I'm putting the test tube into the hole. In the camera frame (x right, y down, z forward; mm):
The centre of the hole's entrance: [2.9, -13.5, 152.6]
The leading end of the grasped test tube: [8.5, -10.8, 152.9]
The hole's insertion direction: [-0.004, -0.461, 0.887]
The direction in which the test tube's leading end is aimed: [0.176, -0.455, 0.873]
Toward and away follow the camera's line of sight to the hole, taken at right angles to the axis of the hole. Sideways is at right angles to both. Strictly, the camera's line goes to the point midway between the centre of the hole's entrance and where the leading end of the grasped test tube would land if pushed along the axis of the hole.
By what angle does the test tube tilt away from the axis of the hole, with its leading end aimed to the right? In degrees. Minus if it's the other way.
10
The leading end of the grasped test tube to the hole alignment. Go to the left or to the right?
Left
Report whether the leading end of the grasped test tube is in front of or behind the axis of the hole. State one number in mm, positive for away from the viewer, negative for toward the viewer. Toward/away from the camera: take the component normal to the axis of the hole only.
3.1
